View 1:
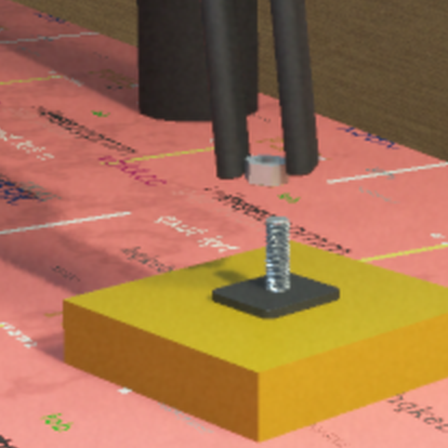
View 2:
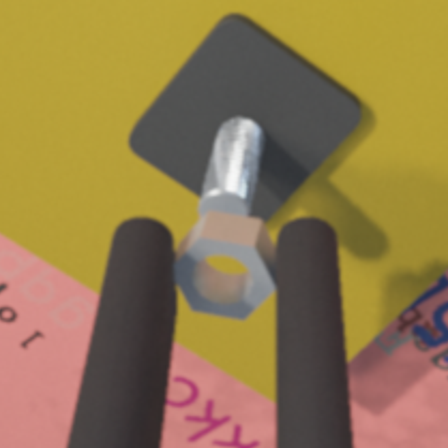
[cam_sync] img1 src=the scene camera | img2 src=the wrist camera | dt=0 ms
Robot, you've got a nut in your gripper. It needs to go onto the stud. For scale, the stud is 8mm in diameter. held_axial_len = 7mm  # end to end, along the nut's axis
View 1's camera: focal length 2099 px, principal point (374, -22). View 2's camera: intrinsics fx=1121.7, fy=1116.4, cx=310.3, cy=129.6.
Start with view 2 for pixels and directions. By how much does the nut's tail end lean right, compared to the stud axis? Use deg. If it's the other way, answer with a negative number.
-3
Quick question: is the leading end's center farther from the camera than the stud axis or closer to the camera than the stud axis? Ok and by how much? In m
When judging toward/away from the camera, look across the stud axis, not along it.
closer, 0.0029 m
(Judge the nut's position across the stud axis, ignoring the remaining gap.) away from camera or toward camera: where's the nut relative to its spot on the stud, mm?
toward camera, 2.9 mm
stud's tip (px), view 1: (277, 219)
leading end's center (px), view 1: (266, 181)
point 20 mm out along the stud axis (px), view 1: (277, 157)
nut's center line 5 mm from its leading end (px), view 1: (267, 165)
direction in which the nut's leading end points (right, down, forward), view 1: [-0.05, 0.98, 0.17]
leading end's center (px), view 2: (231, 250)
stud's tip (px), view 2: (223, 212)
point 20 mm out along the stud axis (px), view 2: (203, 293)
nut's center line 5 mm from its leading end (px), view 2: (224, 271)
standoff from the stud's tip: 0.0130 m
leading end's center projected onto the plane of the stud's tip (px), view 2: (242, 200)
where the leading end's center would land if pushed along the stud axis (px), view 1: (266, 220)
